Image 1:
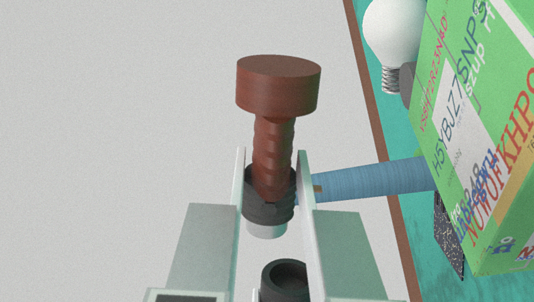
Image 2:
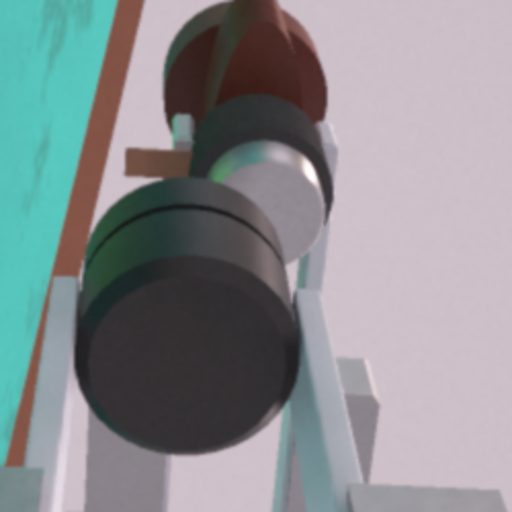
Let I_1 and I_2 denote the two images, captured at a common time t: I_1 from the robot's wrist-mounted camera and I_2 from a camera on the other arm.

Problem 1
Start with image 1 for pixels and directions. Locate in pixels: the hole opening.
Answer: [289, 275]

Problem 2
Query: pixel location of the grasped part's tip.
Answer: [266, 226]

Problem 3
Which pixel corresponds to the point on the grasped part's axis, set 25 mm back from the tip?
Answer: [270, 169]

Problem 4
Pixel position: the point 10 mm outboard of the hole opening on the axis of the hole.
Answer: [291, 256]

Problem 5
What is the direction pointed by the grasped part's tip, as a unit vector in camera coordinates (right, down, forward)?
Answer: [-0.06, 0.90, 0.43]

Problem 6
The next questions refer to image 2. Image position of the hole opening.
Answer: [184, 269]

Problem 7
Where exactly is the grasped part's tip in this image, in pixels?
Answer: [264, 216]

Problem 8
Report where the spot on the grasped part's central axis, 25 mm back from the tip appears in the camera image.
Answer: [254, 153]

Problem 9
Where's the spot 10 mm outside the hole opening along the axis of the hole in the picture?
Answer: [182, 236]

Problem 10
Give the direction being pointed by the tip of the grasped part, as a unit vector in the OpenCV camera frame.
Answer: [0.01, 0.44, -0.90]

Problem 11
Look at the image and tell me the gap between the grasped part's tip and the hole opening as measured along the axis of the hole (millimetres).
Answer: 26.6

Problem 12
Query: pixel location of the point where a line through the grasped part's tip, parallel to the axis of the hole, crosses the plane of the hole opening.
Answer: [279, 302]

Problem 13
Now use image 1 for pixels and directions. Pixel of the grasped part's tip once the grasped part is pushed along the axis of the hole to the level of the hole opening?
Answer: [261, 280]

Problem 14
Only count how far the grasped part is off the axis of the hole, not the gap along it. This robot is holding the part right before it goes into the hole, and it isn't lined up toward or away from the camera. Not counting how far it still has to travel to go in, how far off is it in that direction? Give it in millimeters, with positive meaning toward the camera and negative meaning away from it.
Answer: +4.6 mm

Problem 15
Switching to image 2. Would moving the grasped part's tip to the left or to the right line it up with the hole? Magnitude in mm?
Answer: 10.9 mm left
